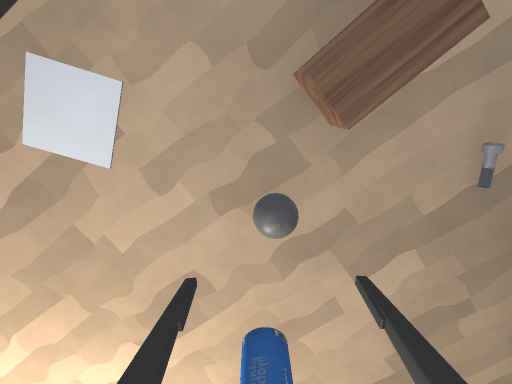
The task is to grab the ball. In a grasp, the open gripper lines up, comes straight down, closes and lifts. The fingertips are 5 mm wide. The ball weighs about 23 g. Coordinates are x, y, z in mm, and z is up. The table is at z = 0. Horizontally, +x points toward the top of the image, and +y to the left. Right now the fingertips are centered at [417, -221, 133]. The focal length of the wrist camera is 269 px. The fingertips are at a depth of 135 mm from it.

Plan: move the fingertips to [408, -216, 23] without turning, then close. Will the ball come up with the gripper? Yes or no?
Yes

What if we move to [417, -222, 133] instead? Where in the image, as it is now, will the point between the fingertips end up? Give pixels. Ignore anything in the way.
[278, 280]

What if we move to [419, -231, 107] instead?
[291, 249]

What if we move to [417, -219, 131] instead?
[273, 278]

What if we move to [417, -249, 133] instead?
[333, 280]
